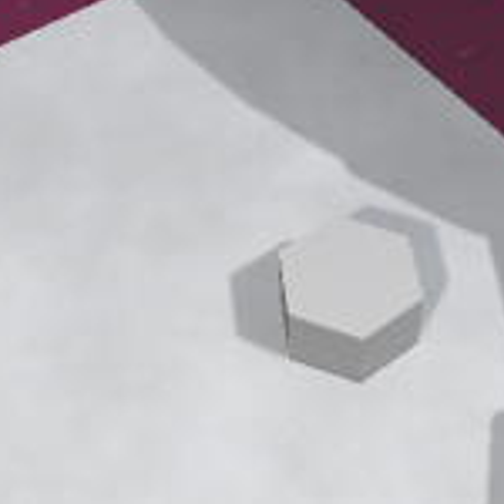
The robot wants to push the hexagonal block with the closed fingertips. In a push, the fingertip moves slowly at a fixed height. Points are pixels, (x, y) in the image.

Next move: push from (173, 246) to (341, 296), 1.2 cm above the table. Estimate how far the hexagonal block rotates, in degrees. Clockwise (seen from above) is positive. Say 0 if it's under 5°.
0
